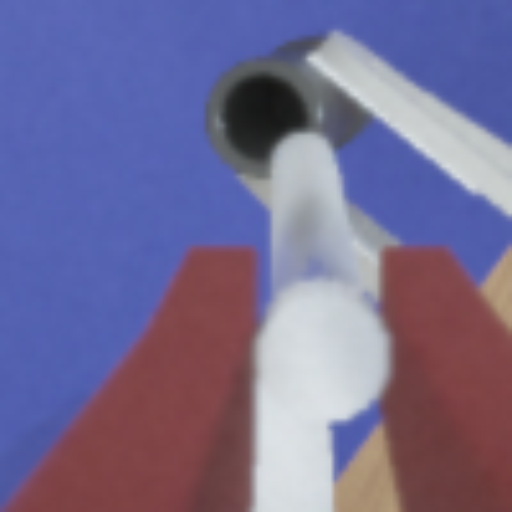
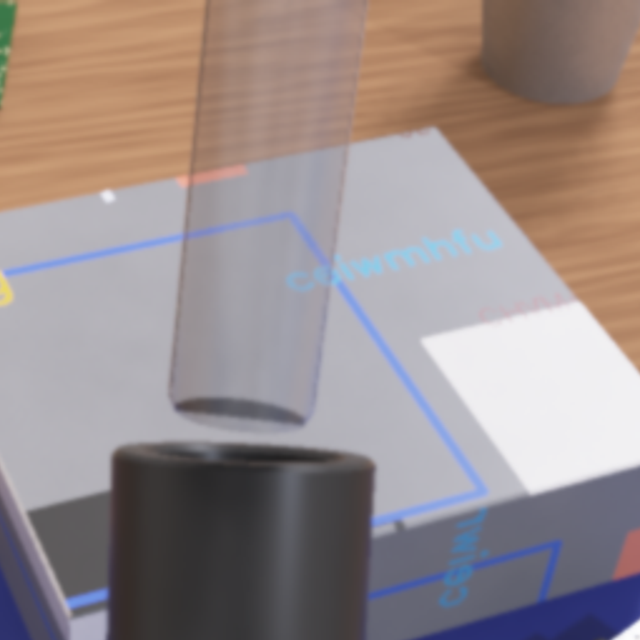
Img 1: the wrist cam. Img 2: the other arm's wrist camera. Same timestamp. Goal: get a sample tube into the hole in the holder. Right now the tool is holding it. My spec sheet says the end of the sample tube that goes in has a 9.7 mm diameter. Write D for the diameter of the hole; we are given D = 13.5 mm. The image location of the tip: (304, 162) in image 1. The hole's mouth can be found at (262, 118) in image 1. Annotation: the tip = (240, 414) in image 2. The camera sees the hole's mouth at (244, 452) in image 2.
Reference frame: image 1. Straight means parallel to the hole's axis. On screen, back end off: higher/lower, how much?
Lower, 4°
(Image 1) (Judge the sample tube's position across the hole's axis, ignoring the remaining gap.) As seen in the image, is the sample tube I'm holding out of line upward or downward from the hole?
downward
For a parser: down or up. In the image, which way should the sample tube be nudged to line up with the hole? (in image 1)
up
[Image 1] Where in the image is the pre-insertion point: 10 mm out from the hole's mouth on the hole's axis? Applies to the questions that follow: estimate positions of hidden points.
(249, 124)
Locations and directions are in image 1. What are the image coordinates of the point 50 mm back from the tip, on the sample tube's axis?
(311, 242)
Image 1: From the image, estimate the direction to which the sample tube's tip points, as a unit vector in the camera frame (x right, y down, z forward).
[0.00, -0.15, 0.99]
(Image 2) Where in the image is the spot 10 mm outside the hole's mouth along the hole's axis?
(250, 311)
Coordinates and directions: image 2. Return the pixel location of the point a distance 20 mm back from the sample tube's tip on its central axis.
(275, 98)
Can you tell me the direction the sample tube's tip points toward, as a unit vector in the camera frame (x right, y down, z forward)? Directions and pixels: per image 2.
[-0.11, 0.92, 0.37]
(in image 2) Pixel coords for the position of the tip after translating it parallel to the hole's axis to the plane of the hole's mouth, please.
(237, 464)
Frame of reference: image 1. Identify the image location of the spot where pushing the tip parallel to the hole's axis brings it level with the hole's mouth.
(307, 160)
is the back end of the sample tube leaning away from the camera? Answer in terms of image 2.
no
